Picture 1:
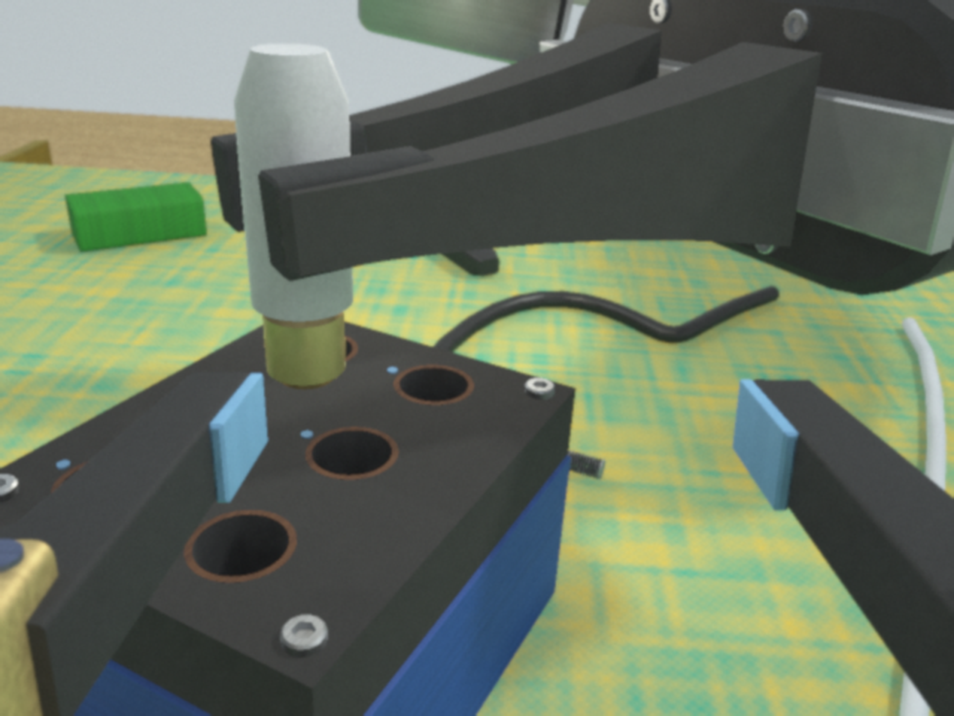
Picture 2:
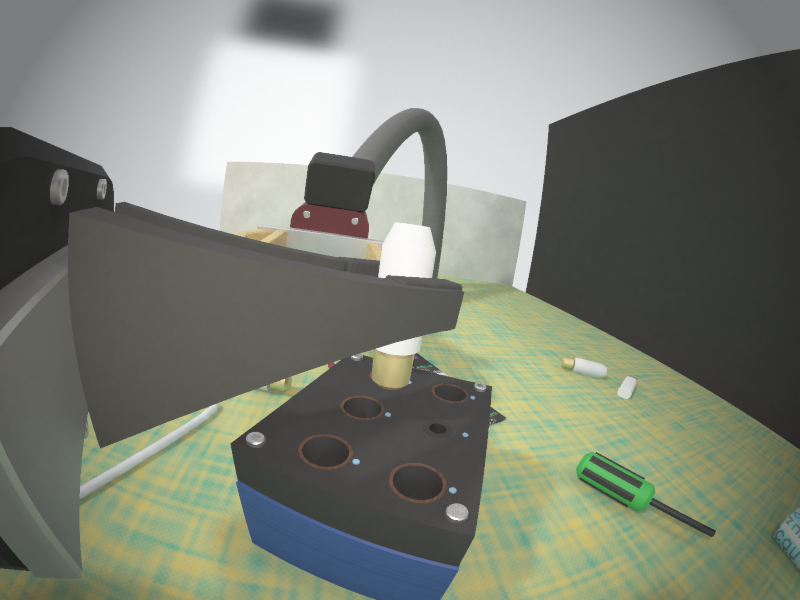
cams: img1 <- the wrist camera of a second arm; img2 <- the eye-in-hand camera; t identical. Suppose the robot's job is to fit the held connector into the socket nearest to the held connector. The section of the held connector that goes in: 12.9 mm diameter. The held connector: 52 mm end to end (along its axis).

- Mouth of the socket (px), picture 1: (352, 452)
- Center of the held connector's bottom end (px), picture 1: (306, 376)
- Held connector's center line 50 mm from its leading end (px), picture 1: (289, 63)
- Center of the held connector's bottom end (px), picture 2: (389, 383)
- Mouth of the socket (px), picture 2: (362, 407)
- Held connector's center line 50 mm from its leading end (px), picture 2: (411, 230)
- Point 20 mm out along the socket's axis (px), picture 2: (368, 357)
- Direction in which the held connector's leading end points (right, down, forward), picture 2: [-0.14, 0.96, 0.23]
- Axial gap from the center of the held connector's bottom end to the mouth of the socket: 12.5 mm
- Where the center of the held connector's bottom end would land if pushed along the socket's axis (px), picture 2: (385, 413)
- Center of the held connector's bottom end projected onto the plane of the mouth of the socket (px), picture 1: (310, 438)

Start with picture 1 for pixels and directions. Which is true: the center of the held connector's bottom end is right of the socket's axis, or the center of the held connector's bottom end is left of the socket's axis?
Left

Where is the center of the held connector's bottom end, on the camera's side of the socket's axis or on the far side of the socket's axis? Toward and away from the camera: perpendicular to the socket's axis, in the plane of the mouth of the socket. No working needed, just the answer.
Far side

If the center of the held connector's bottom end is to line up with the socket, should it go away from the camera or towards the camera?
Towards

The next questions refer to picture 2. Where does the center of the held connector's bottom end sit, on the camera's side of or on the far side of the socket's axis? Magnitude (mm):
Camera's side, 2.1 mm

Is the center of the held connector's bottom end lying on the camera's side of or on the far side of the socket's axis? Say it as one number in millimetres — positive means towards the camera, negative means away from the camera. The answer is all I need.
2.1
